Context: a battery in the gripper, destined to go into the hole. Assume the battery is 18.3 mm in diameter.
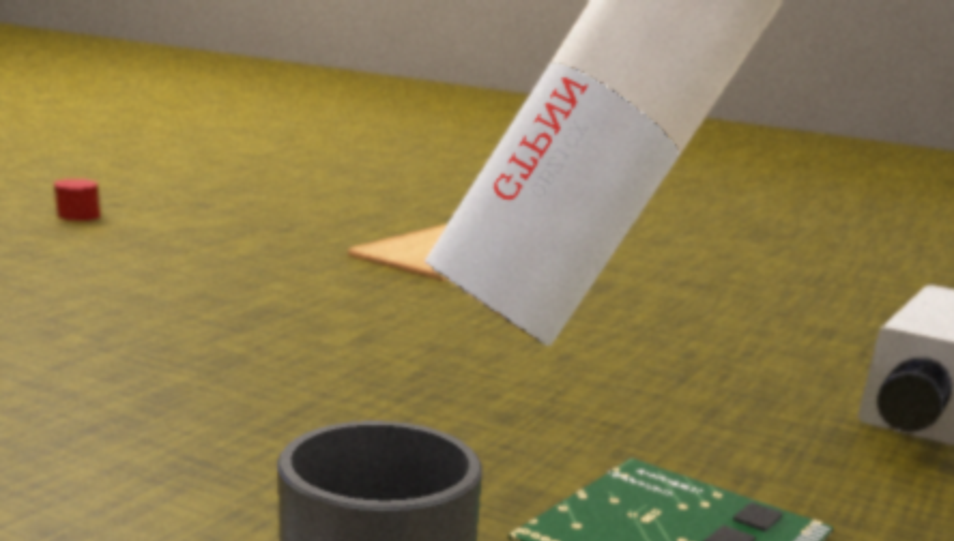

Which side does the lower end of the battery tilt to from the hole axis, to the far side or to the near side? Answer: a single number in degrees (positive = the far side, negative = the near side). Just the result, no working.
-14.1

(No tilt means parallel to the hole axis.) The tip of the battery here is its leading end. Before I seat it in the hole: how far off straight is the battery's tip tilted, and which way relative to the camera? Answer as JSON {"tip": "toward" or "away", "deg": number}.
{"tip": "toward", "deg": 14.1}

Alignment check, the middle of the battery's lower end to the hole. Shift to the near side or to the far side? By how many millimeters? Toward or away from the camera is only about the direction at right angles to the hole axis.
10.3 mm to the near side

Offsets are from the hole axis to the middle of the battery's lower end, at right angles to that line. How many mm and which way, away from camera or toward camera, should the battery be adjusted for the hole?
10.3 mm toward the camera.

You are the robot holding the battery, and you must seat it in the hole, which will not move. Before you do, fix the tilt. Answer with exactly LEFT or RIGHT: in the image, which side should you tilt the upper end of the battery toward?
LEFT

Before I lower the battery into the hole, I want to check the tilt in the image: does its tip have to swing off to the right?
Yes

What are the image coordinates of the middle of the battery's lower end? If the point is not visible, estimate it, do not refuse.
(486, 306)

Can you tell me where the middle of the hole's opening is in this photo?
(380, 460)

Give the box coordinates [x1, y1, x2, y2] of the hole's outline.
[290, 424, 468, 500]

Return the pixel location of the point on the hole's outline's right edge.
(469, 464)

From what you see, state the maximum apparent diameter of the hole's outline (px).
178

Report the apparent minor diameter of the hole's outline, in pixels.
75

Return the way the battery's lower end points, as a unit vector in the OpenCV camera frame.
[-0.56, 0.81, 0.18]

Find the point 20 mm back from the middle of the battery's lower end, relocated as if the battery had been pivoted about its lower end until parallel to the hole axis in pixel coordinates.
(499, 133)

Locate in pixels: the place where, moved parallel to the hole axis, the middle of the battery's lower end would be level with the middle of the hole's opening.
(477, 431)
